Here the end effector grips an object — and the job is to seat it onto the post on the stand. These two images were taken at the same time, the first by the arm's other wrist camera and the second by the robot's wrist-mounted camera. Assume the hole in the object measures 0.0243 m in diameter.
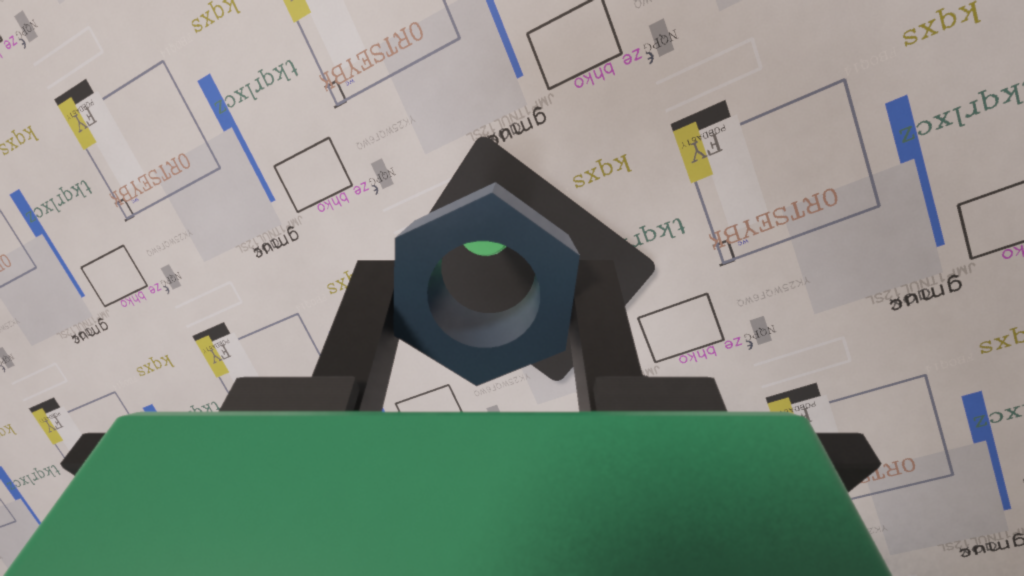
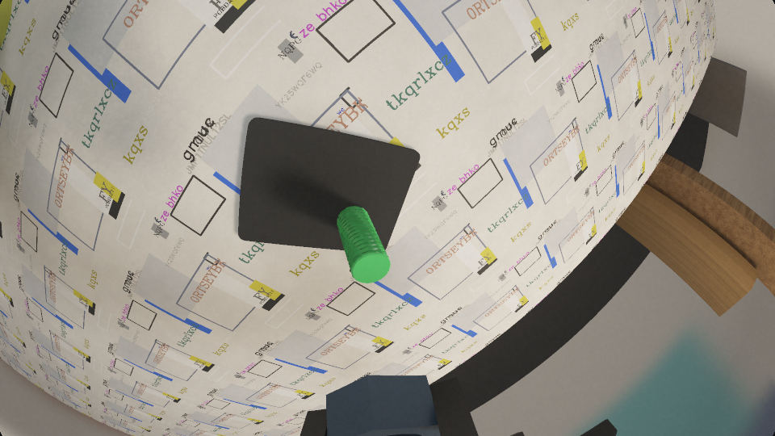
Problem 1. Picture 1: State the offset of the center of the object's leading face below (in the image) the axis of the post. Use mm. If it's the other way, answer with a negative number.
+2
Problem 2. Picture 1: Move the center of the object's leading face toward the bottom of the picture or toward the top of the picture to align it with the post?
Up
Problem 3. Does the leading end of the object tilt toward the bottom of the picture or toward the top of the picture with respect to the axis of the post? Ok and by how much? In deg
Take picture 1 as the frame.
4.9 degrees up
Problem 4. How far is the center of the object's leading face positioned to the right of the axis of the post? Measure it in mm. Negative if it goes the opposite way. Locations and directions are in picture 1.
+16
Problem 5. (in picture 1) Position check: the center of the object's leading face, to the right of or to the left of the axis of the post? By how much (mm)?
16 mm right
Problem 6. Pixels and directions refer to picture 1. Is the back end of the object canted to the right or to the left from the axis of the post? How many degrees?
7.7 degrees right
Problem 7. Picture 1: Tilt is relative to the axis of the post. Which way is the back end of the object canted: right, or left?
It's canted right.
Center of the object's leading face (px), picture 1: (488, 269)
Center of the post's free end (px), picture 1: (484, 228)
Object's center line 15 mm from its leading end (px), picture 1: (485, 288)
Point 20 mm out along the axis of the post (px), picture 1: (473, 234)
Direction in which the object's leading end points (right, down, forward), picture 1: [0.00, -0.32, 0.95]
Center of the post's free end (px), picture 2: (371, 269)
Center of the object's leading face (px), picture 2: (381, 396)
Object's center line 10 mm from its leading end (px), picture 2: (385, 418)
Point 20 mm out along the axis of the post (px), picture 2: (381, 294)
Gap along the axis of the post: 72 mm
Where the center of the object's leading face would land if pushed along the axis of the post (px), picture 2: (345, 277)
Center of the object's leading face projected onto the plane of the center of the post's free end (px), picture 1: (520, 234)
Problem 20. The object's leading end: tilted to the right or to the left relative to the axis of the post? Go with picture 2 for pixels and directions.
Right
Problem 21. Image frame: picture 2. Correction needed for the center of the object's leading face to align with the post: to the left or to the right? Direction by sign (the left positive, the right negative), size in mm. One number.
-16
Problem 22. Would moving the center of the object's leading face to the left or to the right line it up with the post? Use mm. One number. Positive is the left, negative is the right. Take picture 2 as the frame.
-16
